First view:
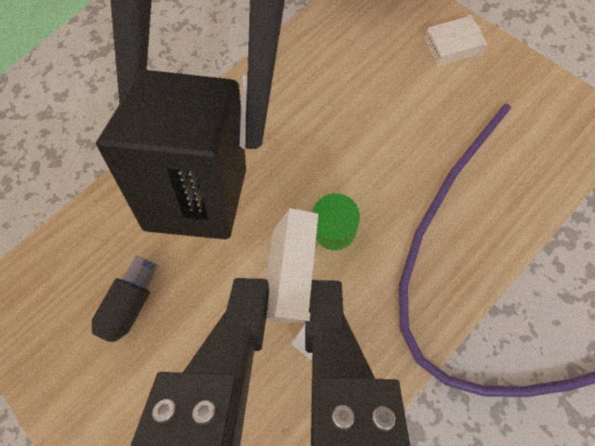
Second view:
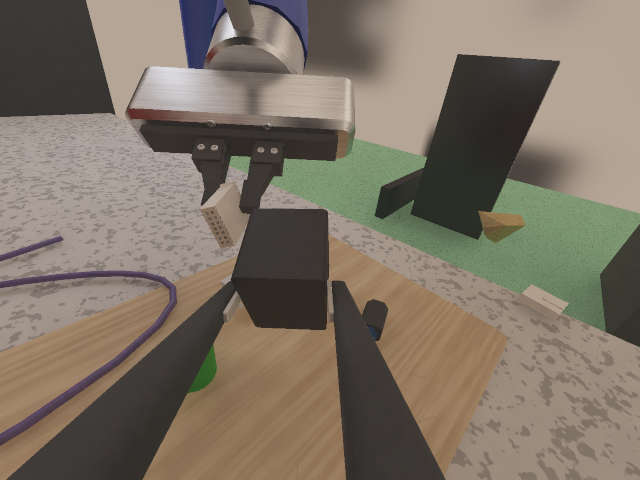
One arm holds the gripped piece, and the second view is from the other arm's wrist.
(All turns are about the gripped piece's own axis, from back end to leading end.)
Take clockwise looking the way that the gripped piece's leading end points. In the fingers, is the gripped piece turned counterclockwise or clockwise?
clockwise

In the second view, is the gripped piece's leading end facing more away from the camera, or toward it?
toward

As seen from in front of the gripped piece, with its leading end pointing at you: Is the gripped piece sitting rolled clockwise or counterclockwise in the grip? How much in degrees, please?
counterclockwise, 17°

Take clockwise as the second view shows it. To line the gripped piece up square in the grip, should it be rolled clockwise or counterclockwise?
clockwise

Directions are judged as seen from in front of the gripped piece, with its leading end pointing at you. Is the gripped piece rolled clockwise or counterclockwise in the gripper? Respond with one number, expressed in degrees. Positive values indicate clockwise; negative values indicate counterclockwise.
-17
